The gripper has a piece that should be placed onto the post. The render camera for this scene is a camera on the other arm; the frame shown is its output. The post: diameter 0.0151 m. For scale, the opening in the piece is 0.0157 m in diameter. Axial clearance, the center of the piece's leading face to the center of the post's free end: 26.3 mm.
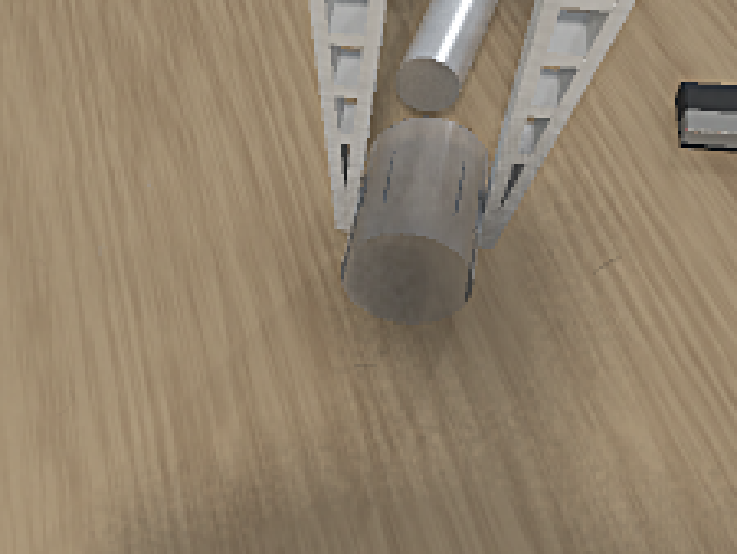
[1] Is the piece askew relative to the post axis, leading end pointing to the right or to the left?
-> left
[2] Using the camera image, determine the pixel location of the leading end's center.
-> (427, 162)
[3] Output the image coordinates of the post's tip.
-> (426, 85)
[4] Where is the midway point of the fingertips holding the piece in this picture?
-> (414, 229)
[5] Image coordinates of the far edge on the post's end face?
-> (416, 109)
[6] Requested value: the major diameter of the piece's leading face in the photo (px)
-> 121
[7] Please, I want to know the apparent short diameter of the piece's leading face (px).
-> 89
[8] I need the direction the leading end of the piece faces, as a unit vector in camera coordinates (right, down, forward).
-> [0.30, -0.76, 0.57]
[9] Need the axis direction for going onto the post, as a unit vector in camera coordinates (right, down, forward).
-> [0.43, -0.72, 0.55]
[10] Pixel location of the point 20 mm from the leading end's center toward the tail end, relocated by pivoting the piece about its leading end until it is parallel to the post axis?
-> (402, 221)
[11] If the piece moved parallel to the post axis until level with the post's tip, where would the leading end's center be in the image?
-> (457, 91)
